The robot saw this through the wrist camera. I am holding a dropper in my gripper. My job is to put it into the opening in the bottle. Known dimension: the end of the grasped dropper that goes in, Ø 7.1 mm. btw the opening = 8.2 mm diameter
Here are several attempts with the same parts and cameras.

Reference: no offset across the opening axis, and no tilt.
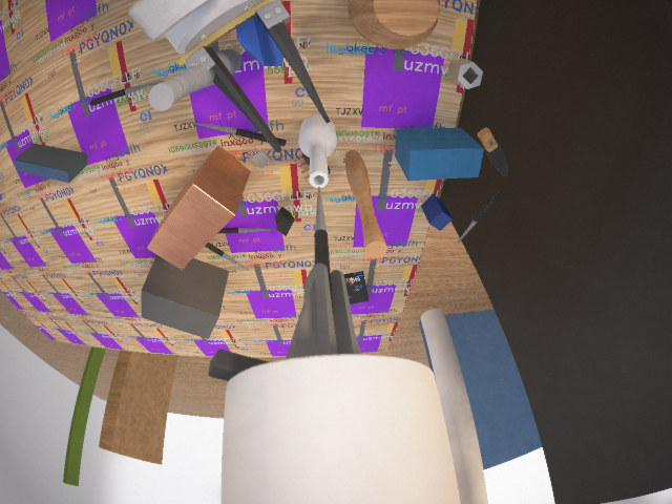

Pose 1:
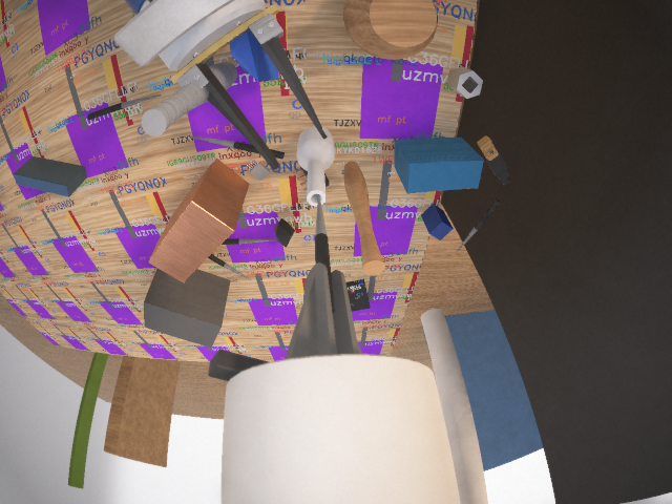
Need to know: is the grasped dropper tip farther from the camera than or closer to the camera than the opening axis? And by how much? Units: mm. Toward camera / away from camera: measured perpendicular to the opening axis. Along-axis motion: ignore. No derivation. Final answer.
2.8 mm closer

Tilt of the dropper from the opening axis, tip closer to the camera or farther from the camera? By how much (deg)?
5 degrees farther

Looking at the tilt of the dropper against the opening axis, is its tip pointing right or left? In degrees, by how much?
0 degrees

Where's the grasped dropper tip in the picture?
[319, 196]

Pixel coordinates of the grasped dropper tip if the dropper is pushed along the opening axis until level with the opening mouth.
[318, 195]

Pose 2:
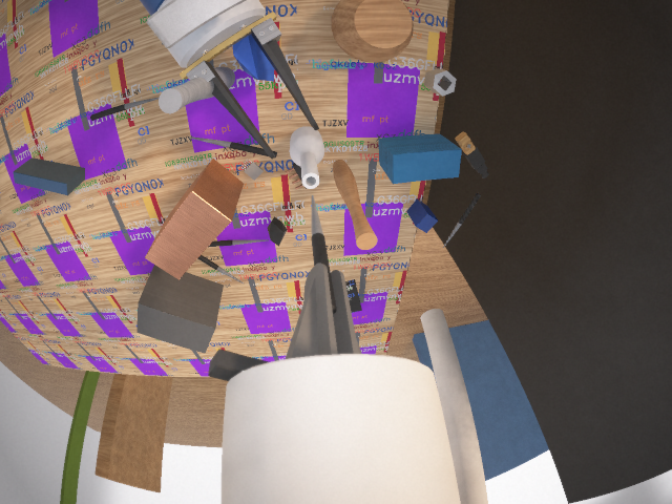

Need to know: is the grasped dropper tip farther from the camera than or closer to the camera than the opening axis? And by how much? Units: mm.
0.2 mm closer

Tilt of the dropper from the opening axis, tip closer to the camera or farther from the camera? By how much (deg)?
0 degrees

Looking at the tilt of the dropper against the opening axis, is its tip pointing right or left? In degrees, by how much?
0 degrees

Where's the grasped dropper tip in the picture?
[312, 196]

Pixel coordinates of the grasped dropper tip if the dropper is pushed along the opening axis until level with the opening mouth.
[310, 181]

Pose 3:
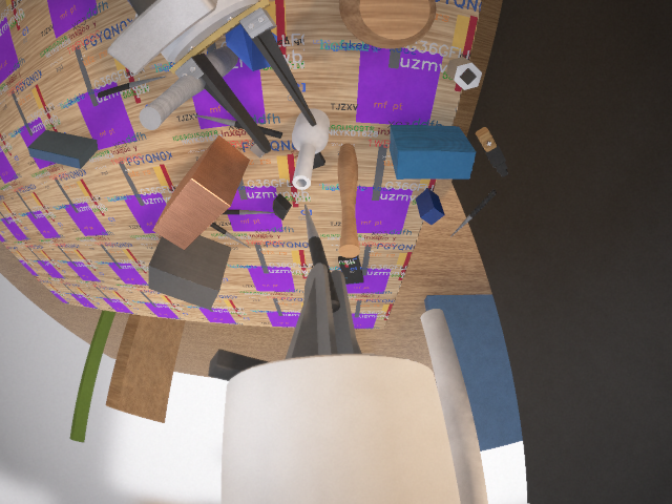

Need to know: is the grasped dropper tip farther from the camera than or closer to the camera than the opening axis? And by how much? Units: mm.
1.1 mm farther

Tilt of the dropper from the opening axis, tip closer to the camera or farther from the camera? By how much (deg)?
19 degrees farther

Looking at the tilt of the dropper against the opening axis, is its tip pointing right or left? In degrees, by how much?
9 degrees left

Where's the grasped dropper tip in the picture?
[305, 205]

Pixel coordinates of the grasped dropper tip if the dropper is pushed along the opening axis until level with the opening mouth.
[308, 185]
